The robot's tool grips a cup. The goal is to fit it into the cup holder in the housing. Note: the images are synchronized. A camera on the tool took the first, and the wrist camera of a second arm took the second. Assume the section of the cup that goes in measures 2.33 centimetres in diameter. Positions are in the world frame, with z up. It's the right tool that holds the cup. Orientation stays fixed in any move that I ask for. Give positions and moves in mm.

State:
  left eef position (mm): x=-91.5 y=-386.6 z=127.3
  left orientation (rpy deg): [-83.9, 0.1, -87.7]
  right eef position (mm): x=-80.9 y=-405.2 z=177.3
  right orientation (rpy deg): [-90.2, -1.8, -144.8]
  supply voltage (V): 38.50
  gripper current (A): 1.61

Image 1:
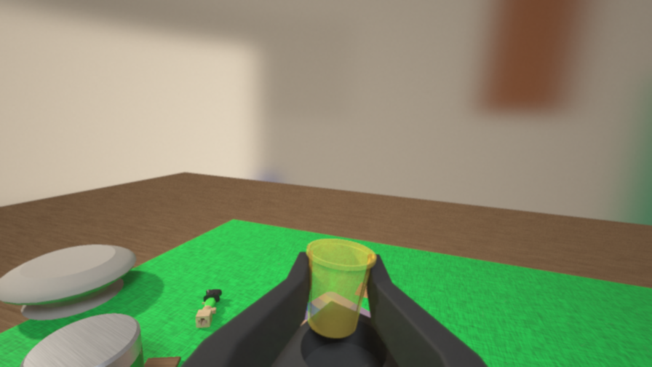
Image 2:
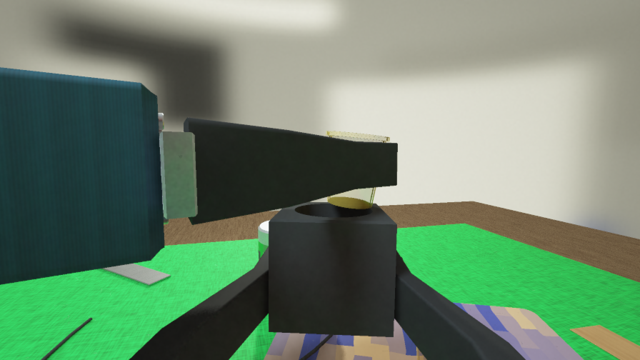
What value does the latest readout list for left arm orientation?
[-83.9, 0.1, -87.7]

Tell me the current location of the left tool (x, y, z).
x=-91.5 y=-386.6 z=127.3
